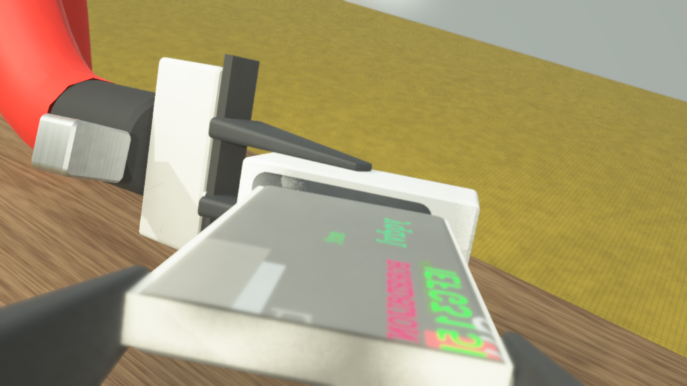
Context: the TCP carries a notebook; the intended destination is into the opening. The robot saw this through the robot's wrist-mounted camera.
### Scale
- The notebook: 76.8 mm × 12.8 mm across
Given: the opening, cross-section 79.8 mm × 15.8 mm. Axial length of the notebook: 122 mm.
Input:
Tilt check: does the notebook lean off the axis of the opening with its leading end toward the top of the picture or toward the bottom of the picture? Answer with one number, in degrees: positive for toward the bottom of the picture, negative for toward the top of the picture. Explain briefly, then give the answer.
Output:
Leading end at (351, 216)
50 mm back along its center line: (342, 251)
If it were straight, that would be at (321, 242)
The difference has a component of 8.6 px toward the bottom of the picture
At about 3.11 px/mm, that's 8.6 / 3.11 = 2.8 mm
Its tail end leans asin(2.8 / 50) = 3° that way, so its leading end points toward the top of the picture
Answer: -3
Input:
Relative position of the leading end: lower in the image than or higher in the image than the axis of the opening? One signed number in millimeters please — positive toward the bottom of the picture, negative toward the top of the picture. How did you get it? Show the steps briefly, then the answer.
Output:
Leading end at (351, 216), opening at (339, 204)
Gap along the axis ≈ 16.6 mm
Pushed straight in, it lands at (358, 209)
Its miss has a component of 4.3 px toward the bottom of the picture
Scale that way ≈ 2.31 px/mm
Offset = 4.3 / 2.31 = 1.9 mm
Answer: 1.9
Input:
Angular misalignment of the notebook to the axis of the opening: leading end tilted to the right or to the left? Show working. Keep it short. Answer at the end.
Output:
Leading end at (351, 216)
50 mm back along its center line: (342, 251)
If it were straight, that would be at (321, 242)
The difference has a component of 20.4 px to the right
At about 3.1 px/mm, that's 20.4 / 3.1 = 6.6 mm
Its tail end leans asin(6.6 / 50) = 8° that way, so its leading end points to the left
Answer: Left
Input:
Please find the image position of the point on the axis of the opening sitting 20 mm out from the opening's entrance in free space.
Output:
(328, 212)
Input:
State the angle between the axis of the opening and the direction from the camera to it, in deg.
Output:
15
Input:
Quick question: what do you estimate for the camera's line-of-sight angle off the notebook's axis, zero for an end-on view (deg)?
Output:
13
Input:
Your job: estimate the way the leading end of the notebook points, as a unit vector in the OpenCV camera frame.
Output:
[0.07, -0.18, 0.98]
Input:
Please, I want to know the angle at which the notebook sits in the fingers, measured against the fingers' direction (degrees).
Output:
2
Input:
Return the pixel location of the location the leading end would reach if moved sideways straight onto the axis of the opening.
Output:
(330, 210)
